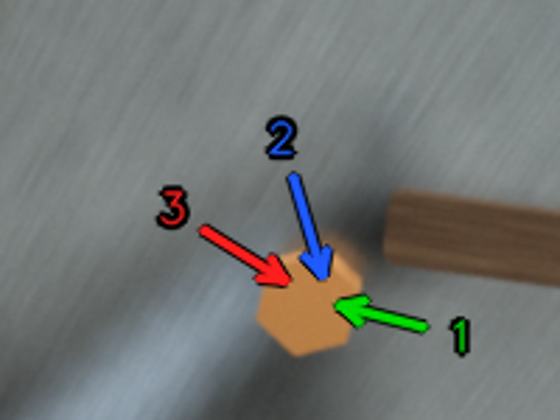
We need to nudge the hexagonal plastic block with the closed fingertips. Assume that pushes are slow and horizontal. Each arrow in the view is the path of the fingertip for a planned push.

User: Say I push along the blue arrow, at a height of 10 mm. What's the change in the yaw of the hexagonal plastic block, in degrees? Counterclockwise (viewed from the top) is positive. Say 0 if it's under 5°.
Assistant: -17
